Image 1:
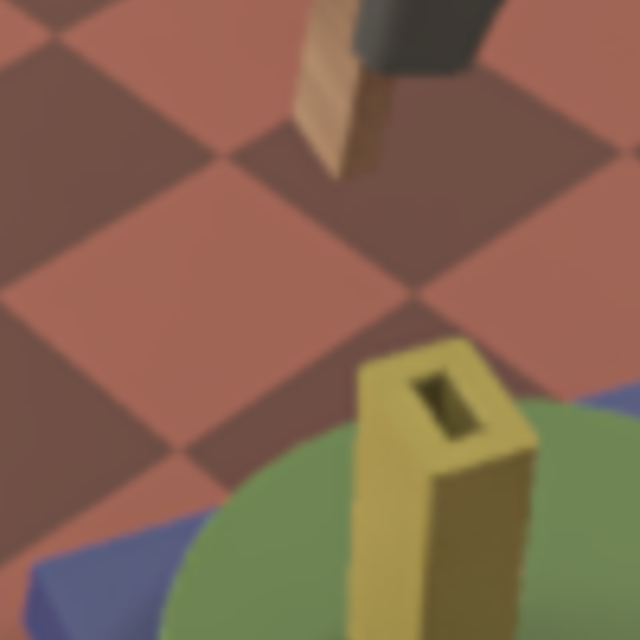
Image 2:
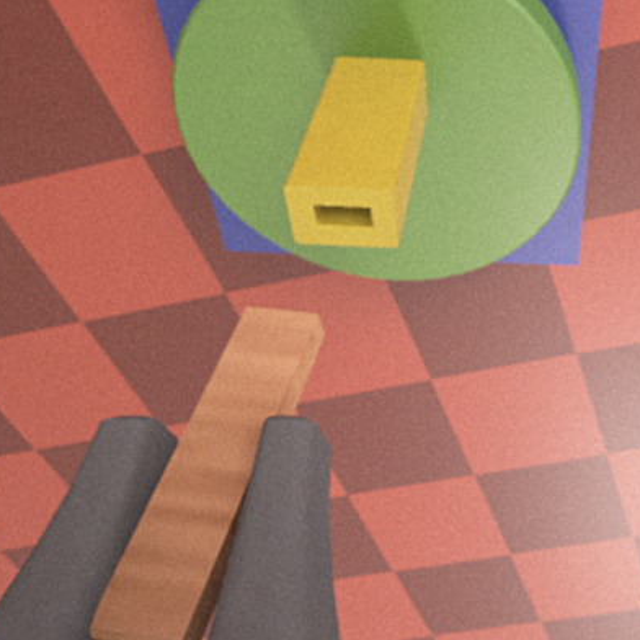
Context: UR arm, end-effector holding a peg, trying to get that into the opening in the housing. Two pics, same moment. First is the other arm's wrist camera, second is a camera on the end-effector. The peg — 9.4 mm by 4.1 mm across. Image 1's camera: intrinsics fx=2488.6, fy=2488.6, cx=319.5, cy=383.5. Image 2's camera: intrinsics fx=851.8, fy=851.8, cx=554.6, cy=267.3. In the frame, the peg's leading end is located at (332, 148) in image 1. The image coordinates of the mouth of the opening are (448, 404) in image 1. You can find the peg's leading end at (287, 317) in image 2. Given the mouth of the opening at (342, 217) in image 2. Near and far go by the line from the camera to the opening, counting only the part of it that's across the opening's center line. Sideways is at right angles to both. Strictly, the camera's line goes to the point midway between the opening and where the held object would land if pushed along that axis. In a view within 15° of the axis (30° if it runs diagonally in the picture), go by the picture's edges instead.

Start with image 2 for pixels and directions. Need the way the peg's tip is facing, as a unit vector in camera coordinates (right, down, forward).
[0.13, -0.72, 0.68]
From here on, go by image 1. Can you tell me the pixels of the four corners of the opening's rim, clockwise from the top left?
(409, 381), (446, 370), (487, 428), (450, 439)
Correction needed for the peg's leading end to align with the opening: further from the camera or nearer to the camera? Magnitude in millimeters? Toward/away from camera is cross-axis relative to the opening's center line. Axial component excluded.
5 mm further
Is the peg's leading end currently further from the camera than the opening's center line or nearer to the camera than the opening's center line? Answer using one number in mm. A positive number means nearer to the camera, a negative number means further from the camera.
5
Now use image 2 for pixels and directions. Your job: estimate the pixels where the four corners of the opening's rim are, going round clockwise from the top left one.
(312, 206), (369, 208), (372, 228), (316, 226)
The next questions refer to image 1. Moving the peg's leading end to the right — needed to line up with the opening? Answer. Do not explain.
Yes
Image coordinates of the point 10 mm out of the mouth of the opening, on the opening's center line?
(454, 333)
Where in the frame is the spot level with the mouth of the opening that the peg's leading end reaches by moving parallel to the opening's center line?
(322, 429)
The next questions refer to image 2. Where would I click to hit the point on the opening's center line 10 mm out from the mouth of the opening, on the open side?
(330, 256)
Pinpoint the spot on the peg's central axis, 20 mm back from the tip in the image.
(226, 453)
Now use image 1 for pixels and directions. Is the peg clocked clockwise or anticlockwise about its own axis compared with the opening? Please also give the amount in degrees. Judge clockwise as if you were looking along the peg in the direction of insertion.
2.9 degrees anticlockwise
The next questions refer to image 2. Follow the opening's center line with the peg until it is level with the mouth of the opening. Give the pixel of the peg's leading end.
(342, 151)
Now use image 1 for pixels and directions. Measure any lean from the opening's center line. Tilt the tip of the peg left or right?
Right
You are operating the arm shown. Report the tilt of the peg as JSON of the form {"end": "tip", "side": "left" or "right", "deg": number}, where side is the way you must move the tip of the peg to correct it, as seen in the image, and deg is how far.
{"end": "tip", "side": "right", "deg": 6.9}
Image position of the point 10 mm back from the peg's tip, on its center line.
(348, 67)
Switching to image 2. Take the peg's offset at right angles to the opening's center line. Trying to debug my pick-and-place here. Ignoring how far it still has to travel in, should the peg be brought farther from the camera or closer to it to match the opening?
Farther
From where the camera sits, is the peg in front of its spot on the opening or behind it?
in front
